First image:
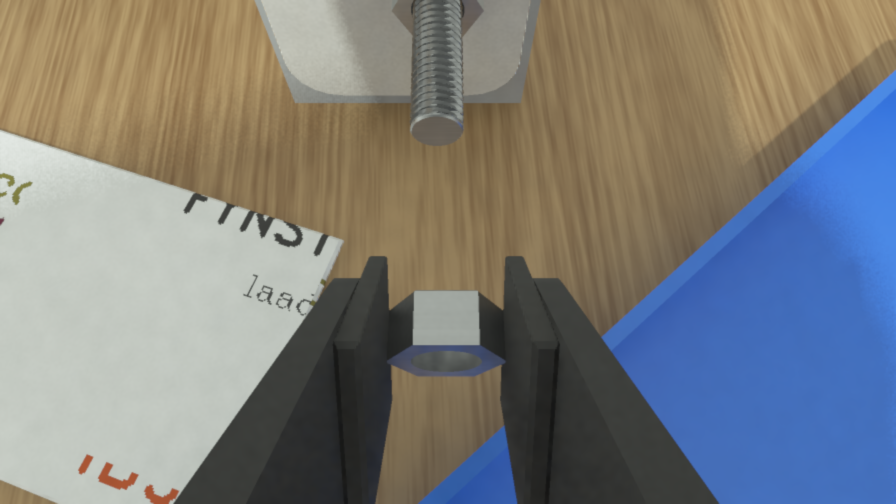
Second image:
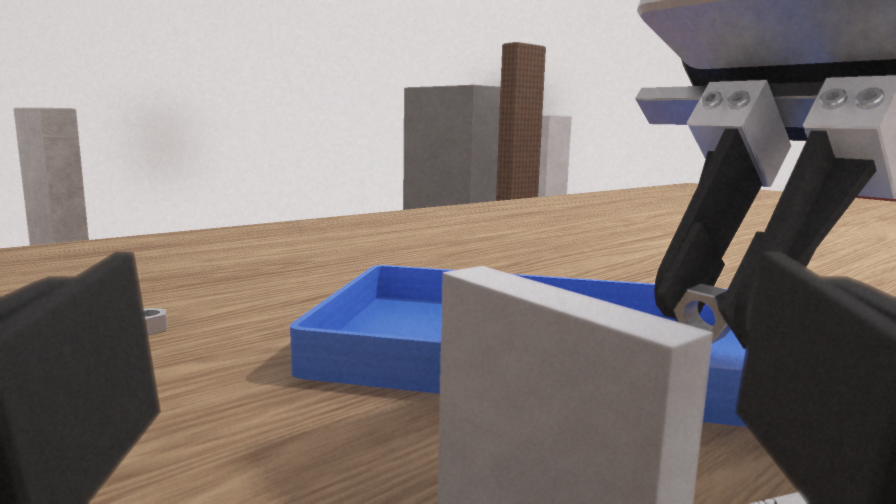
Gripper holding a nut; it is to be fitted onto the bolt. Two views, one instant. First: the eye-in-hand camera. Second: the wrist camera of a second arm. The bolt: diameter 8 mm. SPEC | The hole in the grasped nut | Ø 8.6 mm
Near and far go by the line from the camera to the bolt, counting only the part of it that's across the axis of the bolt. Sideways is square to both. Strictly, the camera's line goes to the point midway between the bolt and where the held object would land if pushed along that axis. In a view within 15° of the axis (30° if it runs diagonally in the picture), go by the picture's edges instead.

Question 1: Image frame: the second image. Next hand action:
Swing the nut's back end 5° down in the image and 3° farther from the camera, pivoting on its leading end. Move the nut 0.6 mm down in the image and 1.2 mm closer to the camera. Then slide it straight on.
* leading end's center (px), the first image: (446, 309)
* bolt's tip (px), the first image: (436, 131)
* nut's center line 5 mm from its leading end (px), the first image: (446, 347)
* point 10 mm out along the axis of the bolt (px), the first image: (436, 193)
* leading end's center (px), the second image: (698, 316)
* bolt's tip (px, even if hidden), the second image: (641, 338)
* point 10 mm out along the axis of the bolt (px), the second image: (666, 330)
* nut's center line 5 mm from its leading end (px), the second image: (709, 311)
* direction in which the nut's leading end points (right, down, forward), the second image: [-0.78, 0.20, -0.59]
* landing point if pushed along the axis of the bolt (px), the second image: (636, 337)
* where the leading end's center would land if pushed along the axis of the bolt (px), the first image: (446, 132)
